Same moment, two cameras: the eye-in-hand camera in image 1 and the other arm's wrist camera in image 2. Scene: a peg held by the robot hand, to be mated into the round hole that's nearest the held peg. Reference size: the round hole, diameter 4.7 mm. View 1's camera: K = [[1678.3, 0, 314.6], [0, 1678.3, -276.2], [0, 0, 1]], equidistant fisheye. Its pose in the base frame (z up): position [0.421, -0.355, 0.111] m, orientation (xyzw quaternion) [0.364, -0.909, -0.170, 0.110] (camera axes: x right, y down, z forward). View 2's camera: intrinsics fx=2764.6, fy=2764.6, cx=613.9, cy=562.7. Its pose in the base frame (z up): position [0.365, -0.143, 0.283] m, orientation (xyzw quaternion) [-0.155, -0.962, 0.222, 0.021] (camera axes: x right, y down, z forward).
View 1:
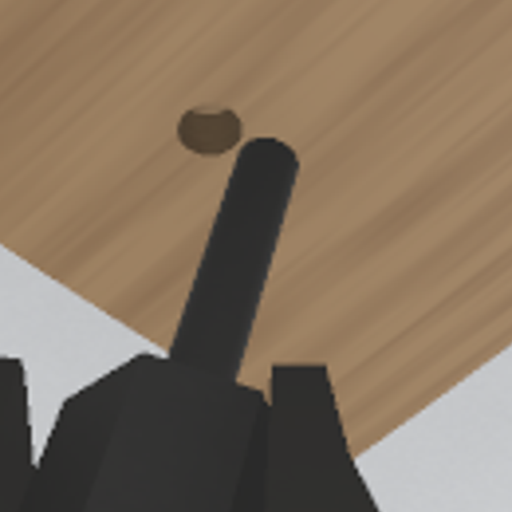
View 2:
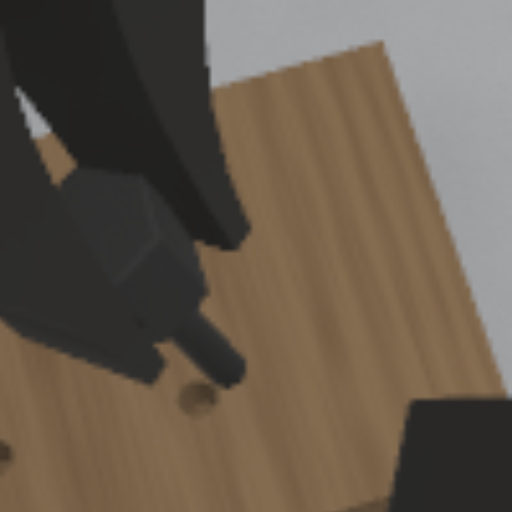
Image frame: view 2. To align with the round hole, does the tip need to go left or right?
Left
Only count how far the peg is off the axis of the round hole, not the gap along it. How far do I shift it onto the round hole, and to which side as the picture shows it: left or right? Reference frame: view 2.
4.1 mm to the left
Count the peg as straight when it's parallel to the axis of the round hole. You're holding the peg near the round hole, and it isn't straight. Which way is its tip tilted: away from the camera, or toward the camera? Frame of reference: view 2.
away
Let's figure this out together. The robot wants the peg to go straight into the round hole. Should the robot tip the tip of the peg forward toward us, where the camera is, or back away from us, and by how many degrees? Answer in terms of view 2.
Forward toward us, 8 degrees.
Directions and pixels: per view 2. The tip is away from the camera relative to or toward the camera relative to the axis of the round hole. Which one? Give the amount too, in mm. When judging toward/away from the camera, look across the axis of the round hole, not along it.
1.5 mm away
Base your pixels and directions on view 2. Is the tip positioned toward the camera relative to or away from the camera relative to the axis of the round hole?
Away
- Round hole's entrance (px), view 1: [209, 130]
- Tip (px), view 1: [268, 162]
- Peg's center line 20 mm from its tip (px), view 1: [208, 349]
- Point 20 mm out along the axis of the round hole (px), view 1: [218, 321]
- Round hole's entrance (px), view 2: [197, 399]
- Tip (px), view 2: [227, 369]
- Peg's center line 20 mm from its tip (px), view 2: [170, 309]
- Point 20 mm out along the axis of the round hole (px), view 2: [166, 306]
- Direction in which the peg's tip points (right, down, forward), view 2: [0.16, 0.24, 0.96]
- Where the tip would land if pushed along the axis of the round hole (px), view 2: [229, 377]
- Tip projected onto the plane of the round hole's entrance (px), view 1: [266, 147]
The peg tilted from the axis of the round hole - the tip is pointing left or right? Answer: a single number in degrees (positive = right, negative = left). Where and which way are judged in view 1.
14
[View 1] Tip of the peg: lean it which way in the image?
Left
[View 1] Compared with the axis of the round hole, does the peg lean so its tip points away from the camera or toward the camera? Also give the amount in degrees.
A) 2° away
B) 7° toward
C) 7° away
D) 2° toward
A
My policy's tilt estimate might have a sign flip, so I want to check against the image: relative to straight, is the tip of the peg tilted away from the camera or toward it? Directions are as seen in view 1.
The tip is tilted away from the camera.
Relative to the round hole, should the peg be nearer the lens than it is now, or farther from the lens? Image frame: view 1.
Nearer
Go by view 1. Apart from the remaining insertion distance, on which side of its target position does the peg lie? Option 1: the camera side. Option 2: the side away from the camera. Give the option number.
2
